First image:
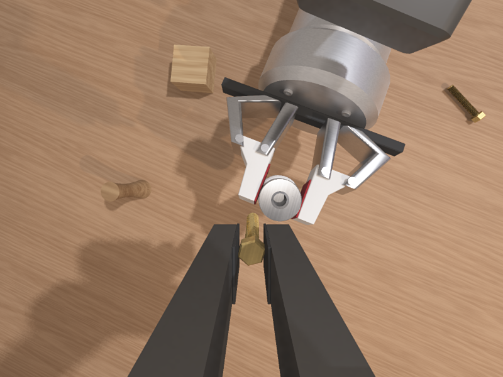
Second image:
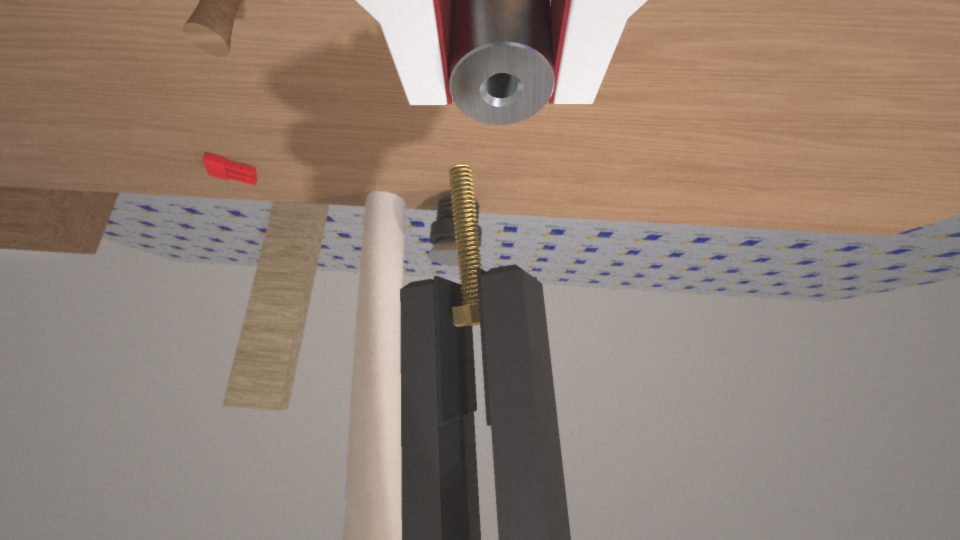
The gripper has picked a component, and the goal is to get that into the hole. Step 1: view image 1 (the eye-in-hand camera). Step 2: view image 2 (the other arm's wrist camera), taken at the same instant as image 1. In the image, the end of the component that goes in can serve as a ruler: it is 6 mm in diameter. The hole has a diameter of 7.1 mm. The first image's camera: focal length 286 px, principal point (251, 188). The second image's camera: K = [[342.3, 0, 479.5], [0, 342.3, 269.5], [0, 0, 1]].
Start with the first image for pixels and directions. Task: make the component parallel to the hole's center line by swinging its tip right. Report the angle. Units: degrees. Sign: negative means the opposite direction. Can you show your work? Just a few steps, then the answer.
Tip at (252, 218)
30 mm back along its center line: (251, 244)
If it were straight, that would be at (248, 229)
The difference has a component of 3.1 px right
At about 2.53 px/mm, that's 3.1 / 2.53 = 1.2 mm
Its rear end leans asin(1.2 / 30) = 2° that way, so its tip points left
So: +2
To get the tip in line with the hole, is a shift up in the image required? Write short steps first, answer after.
Tip at (252, 218), hole at (280, 200)
Gap along the axis ≈ 11.3 mm
Pushed straight in, it lands at (253, 214)
Its miss has a component of 14.9 px down in the image
Scale that way ≈ 1.86 px/mm
Offset = 14.9 / 1.86 = 8.0 mm
So: Yes
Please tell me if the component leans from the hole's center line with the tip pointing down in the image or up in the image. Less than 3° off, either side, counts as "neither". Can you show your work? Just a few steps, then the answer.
Tip at (252, 218)
30 mm back along its center line: (251, 244)
If it were straight, that would be at (248, 229)
The difference has a component of 14.3 px down in the image
At about 2.51 px/mm, that's 14.3 / 2.51 = 5.7 mm
Its rear end leans asin(5.7 / 30) = 11° that way, so its tip points up in the image
So: Up
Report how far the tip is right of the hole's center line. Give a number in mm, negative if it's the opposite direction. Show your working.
Tip at (252, 218), hole at (280, 200)
Gap along the axis ≈ 11.3 mm
Pushed straight in, it lands at (253, 214)
Its miss has a component of 26.1 px left
Scale that way ≈ 1.87 px/mm
Offset = 26.1 / 1.87 = 14.0 mm
So: -14.0
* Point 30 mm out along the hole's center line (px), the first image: (283, 206)
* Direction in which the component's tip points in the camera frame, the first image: [0.02, -0.24, 0.97]
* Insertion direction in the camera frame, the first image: [0.06, -0.05, 1.00]
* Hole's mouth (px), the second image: (501, 90)
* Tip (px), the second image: (460, 168)
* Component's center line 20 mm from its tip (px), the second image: (468, 247)
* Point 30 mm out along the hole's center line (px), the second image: (502, 216)
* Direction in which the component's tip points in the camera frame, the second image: [-0.10, -0.99, 0.12]
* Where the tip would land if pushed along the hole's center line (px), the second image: (461, 129)
